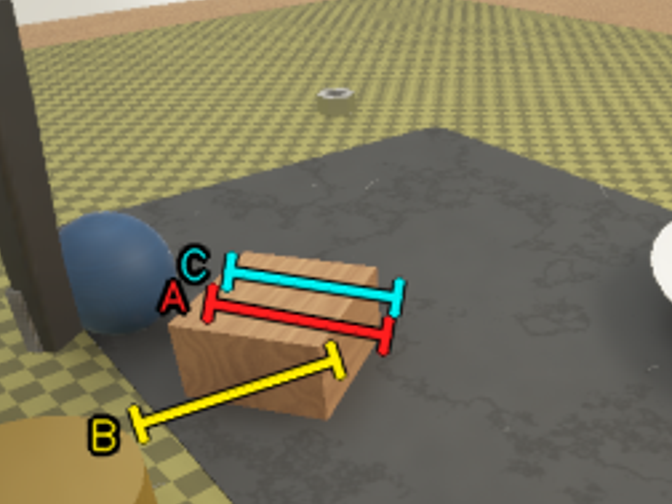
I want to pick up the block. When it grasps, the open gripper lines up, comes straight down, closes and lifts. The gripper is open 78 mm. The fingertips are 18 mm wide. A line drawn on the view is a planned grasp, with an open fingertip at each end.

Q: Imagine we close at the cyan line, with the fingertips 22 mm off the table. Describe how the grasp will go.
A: It's held firmly, and lifts cleanly.
